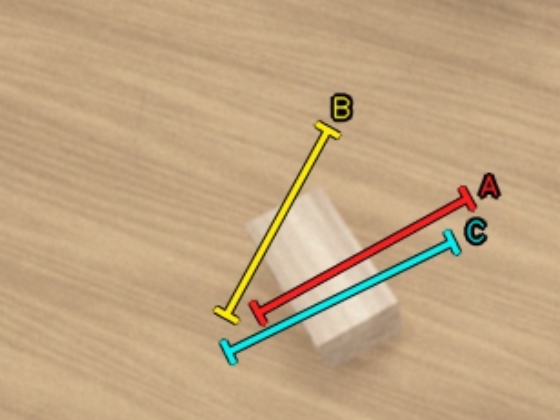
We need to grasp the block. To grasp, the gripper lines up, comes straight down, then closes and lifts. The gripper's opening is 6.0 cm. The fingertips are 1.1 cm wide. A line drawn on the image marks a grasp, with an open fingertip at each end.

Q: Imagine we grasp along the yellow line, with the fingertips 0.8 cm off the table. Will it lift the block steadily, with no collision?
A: No
